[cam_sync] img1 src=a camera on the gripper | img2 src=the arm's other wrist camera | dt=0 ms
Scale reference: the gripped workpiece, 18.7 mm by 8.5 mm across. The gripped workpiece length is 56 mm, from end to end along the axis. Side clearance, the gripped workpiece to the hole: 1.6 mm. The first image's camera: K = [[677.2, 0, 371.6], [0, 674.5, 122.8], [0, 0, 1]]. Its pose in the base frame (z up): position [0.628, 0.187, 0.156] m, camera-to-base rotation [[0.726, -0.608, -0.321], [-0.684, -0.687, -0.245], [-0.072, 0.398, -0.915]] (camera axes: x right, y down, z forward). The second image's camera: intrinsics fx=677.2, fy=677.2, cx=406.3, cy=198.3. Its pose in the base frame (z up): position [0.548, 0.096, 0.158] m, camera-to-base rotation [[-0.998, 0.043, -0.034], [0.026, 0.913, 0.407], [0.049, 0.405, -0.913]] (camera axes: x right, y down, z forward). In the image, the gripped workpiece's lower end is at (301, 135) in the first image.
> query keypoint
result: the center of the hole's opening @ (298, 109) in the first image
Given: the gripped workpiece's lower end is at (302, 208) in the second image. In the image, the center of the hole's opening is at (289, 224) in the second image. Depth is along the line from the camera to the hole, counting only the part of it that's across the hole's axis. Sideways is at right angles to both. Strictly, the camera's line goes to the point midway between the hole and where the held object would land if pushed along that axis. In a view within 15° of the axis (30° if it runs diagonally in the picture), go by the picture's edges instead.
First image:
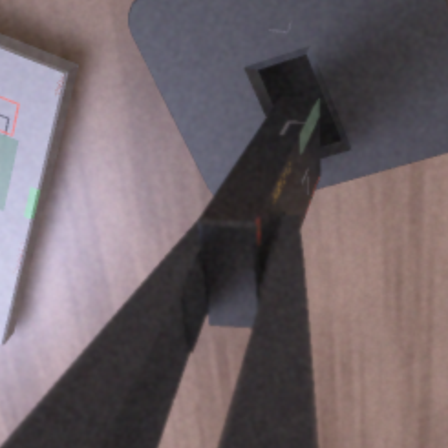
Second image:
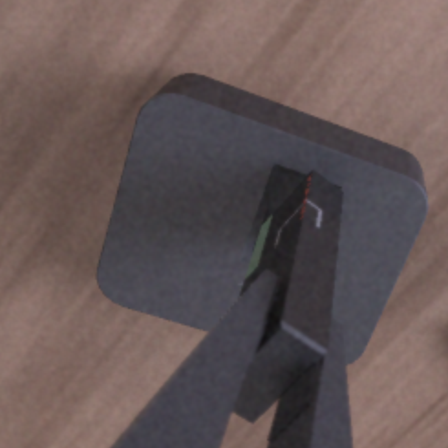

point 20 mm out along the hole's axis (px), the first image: (281, 148)
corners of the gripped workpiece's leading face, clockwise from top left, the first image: (283, 97), (316, 98), (319, 171), (287, 170)
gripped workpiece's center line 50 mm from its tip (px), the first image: (240, 257)
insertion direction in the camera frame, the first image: [0.07, -0.40, 0.91]
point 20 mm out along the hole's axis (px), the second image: (278, 268)
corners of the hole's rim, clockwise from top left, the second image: (279, 174), (330, 191), (298, 271), (250, 256)
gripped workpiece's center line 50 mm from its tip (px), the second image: (271, 353)
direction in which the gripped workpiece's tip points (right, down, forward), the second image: [-0.04, -0.44, 0.90]
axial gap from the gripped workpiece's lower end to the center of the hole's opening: 1.5 mm
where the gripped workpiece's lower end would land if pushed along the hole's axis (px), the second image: (302, 205)
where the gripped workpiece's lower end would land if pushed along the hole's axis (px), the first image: (302, 132)

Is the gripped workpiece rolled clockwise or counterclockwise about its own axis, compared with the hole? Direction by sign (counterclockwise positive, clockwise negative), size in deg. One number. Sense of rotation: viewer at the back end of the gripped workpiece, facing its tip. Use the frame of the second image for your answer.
-19

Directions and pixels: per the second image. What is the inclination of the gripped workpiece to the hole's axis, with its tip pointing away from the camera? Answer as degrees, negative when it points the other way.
-2

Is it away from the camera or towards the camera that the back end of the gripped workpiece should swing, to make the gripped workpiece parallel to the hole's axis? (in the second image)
towards

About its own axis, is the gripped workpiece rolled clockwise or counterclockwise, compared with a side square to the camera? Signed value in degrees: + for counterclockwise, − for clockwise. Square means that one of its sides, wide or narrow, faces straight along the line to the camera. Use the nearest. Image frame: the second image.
-27

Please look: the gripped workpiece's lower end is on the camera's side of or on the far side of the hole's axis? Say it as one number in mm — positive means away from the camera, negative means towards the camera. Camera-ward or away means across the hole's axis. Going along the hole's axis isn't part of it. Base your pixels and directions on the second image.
-5.3

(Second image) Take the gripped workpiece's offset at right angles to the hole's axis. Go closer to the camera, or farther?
Farther.

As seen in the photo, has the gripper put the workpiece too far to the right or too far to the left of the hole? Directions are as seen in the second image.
It has put it too far to the right.

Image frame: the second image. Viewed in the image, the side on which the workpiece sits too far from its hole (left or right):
Right
